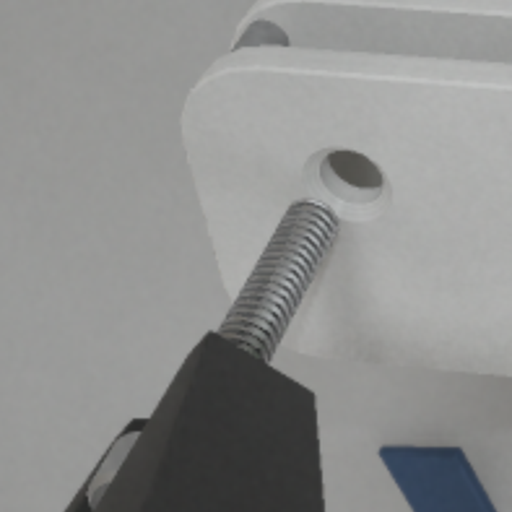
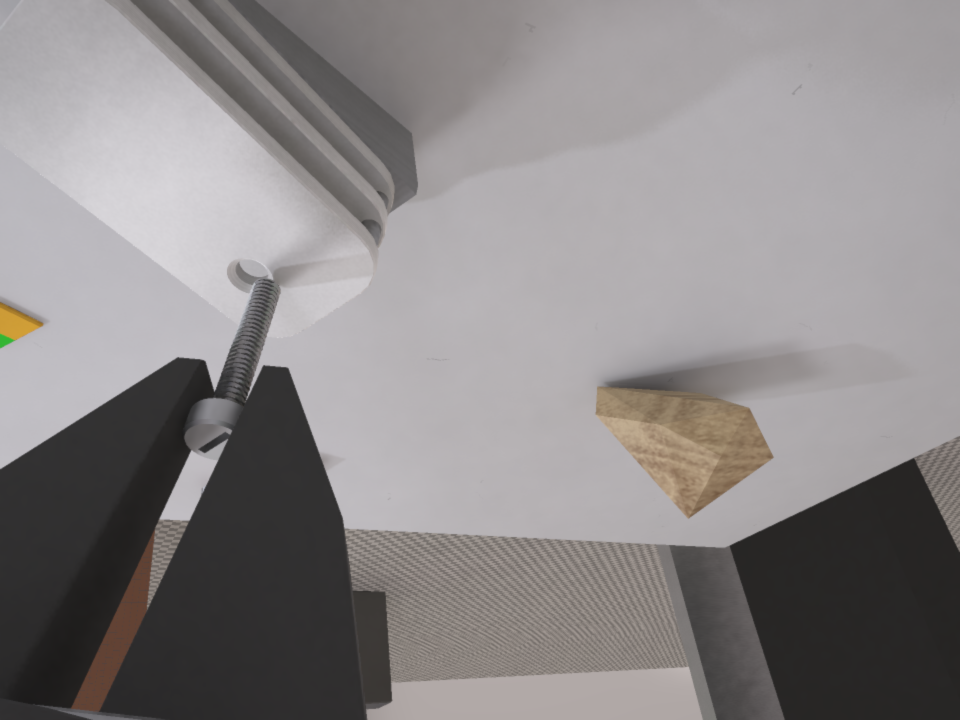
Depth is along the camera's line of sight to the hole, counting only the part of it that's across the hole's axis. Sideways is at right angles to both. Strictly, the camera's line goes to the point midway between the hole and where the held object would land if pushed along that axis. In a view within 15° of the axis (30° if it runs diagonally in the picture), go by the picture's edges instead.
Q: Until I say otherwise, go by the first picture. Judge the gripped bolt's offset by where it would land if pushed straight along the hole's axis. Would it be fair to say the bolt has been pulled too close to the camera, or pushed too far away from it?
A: pushed
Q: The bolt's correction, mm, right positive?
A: 1.4 mm
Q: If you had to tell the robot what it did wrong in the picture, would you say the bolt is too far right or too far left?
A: I'd say it's too far left.
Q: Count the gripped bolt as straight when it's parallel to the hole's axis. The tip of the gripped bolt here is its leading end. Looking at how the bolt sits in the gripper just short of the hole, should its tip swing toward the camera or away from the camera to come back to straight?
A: Its tip should swing 2° away from the camera.
